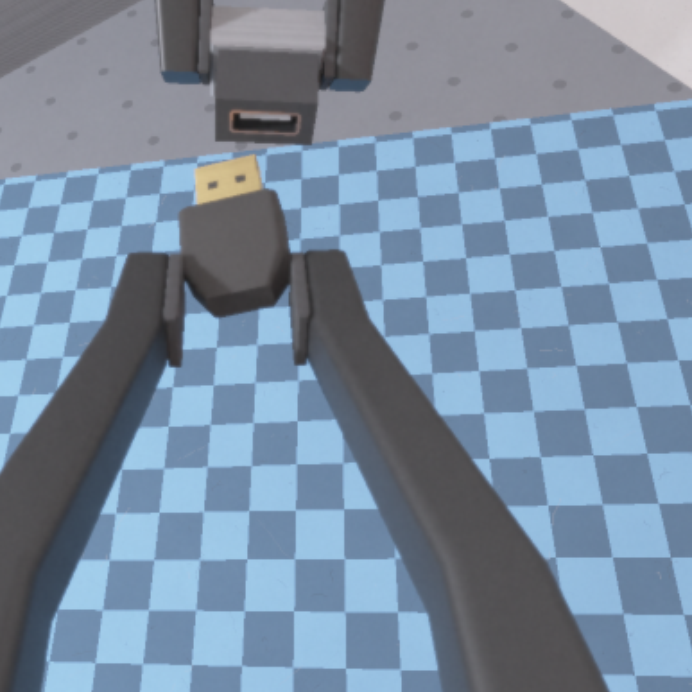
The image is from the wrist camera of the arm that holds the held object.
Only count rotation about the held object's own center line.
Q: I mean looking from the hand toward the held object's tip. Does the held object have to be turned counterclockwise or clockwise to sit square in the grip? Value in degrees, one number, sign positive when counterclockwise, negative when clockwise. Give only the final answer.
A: -14

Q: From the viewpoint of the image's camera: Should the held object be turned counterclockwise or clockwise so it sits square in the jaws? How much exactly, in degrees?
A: 14° clockwise

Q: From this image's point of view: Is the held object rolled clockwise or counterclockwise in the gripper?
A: counterclockwise
